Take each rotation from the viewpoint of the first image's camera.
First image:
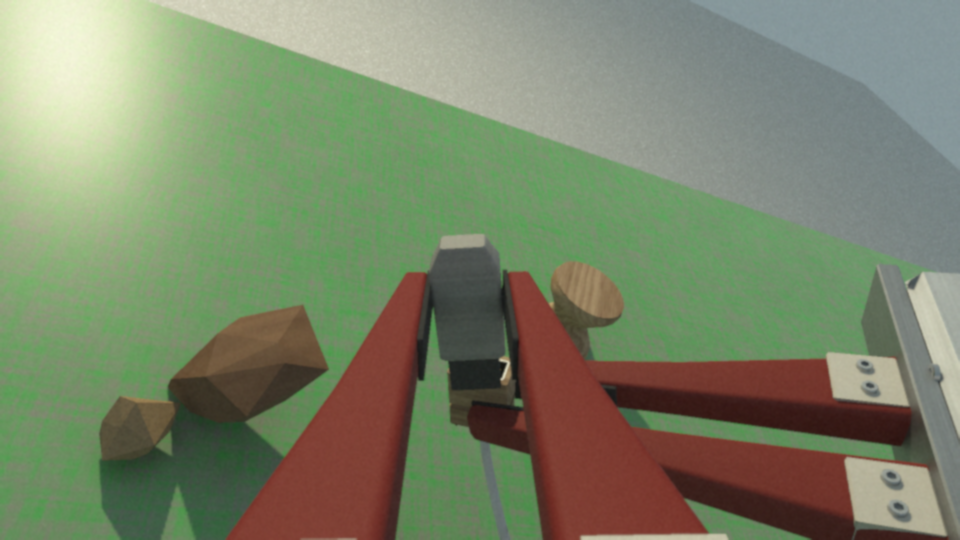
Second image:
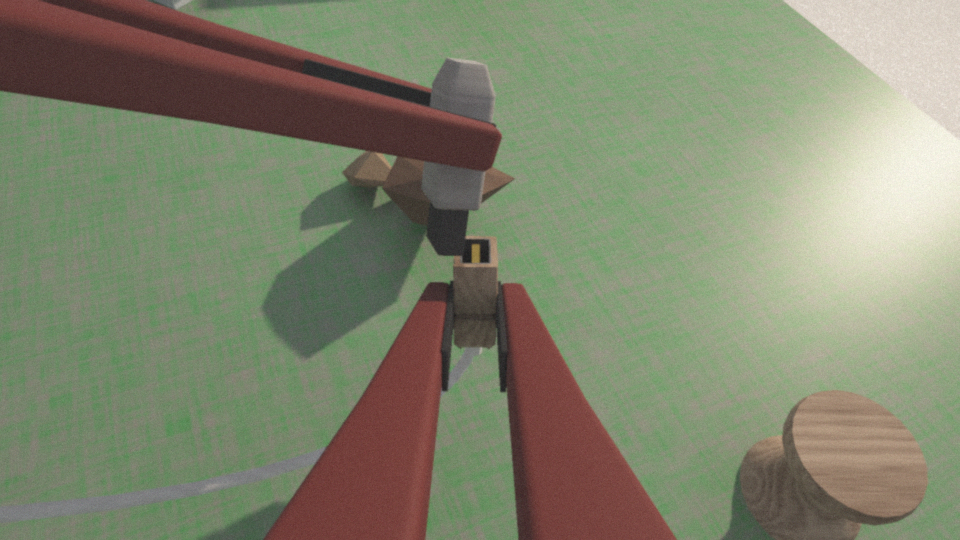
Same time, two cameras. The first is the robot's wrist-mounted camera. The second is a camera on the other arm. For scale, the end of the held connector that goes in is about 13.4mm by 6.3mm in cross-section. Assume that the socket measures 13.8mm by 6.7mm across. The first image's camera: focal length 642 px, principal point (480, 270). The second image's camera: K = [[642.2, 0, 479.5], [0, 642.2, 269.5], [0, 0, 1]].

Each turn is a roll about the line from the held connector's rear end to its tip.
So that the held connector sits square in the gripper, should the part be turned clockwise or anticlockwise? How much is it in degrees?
Anticlockwise, 2°
